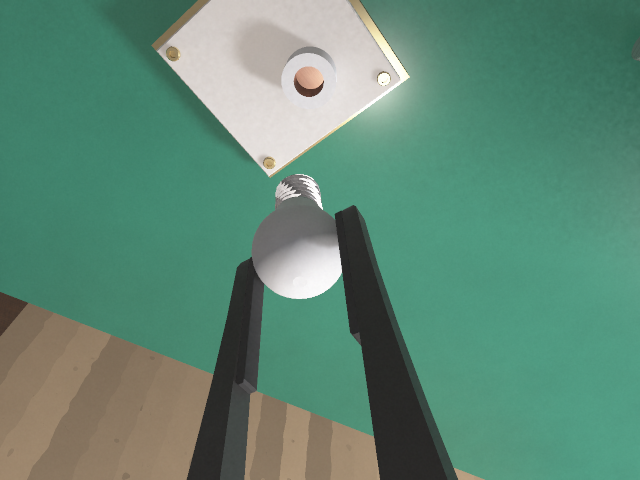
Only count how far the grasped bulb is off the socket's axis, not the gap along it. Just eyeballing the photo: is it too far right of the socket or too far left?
It's too far right.
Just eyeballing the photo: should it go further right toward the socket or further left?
It should go further left.
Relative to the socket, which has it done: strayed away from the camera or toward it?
away
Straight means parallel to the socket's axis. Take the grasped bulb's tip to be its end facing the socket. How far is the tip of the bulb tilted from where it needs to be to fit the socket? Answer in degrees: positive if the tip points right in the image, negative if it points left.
-5°
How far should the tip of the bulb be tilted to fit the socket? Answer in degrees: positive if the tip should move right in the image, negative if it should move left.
+5°
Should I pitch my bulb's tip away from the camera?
Yes.
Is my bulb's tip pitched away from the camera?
No.
